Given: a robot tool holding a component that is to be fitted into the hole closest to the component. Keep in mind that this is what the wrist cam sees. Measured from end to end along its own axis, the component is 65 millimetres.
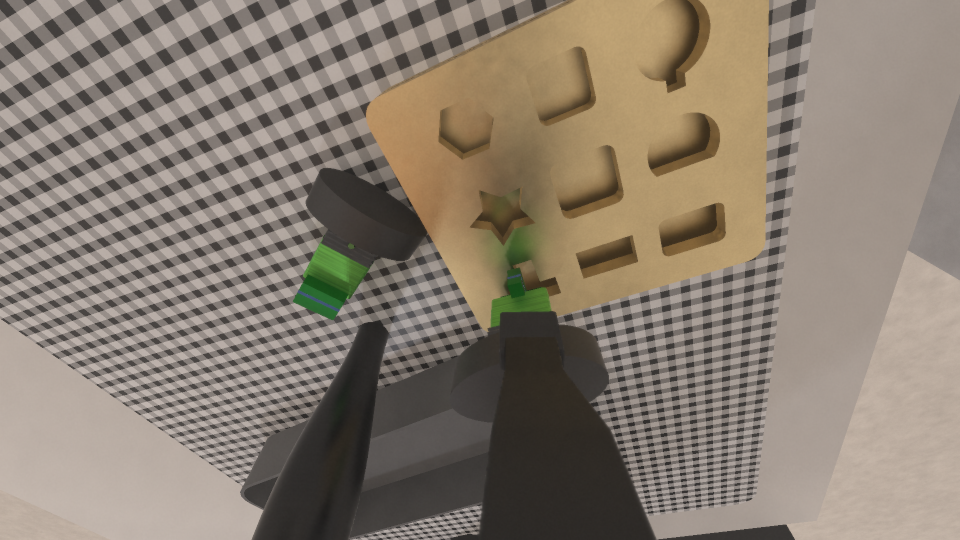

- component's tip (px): (519, 286)
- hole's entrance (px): (530, 282)
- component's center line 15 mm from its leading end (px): (520, 304)
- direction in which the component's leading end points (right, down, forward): [0.06, -0.47, 0.88]
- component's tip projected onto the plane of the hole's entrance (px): (518, 283)

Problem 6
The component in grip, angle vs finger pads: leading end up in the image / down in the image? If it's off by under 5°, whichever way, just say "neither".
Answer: neither

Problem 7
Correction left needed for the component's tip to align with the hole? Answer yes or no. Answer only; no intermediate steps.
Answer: no

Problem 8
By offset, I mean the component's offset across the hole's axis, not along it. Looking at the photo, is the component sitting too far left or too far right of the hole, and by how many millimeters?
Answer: Too far left, 5 mm

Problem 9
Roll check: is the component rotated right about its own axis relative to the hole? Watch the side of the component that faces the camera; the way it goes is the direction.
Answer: yes

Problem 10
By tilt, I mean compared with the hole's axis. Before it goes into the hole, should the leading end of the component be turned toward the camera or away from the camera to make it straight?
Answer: toward

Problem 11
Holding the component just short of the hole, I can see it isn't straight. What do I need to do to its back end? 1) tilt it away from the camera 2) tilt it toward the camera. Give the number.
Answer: 1
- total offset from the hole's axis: 5 mm
